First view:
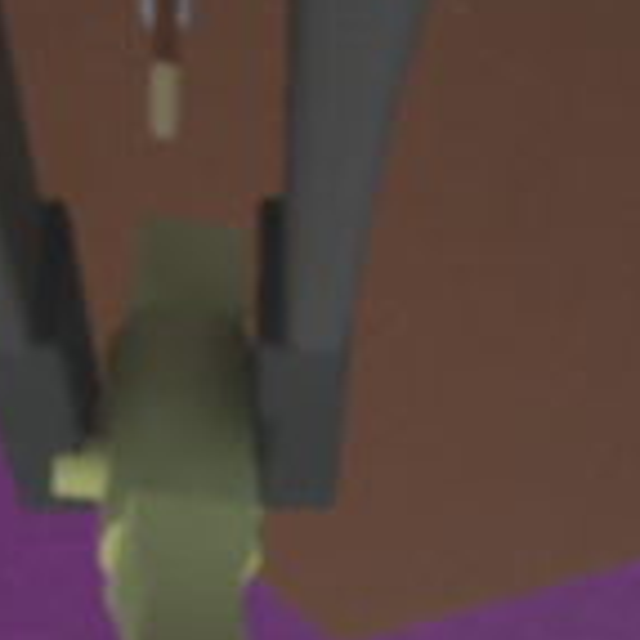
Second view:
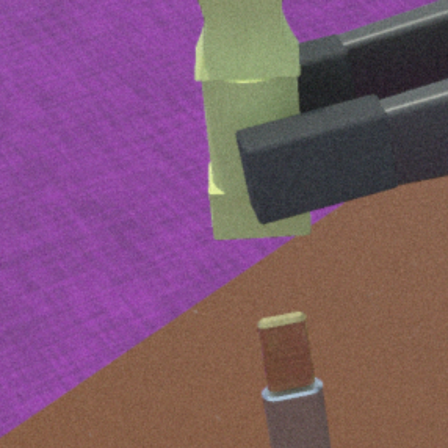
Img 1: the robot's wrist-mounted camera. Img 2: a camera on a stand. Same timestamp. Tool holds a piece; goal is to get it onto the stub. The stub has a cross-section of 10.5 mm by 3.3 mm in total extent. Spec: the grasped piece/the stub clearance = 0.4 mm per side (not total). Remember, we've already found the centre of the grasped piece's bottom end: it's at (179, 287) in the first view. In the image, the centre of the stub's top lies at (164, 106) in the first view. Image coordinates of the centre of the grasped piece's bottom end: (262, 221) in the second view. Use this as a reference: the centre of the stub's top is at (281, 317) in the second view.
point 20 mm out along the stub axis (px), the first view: (162, 239)
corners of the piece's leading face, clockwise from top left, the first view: (140, 209), (249, 228), (213, 355), (116, 340)
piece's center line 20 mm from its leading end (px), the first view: (180, 428)
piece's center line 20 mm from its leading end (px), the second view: (254, 135)
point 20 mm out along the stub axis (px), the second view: (269, 239)
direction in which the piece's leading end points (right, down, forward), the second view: [-0.01, 0.78, 0.63]
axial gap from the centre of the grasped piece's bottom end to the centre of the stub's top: 2.59 cm
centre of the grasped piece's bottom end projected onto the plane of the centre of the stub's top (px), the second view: (278, 324)
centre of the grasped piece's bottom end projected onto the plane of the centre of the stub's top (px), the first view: (181, 114)
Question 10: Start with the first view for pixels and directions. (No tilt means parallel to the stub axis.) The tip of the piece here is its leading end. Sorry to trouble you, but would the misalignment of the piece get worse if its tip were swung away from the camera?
Yes
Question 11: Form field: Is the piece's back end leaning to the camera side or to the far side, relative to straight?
The back end leans 3° to the camera side.
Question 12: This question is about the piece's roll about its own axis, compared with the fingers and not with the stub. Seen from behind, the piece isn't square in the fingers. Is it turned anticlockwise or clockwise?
clockwise
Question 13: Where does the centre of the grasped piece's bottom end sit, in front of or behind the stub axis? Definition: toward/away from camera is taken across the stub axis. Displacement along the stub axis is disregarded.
behind
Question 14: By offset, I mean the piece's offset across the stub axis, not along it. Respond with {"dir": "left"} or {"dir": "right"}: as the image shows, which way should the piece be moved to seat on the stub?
{"dir": "left"}
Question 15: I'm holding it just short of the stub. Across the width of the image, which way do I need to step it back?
To the left.
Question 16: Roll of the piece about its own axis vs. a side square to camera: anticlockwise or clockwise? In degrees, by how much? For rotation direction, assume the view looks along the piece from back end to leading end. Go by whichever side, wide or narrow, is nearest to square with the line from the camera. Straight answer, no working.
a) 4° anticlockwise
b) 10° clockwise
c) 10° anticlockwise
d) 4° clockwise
b
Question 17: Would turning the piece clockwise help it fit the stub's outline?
No.
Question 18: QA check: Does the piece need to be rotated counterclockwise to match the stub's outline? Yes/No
Yes
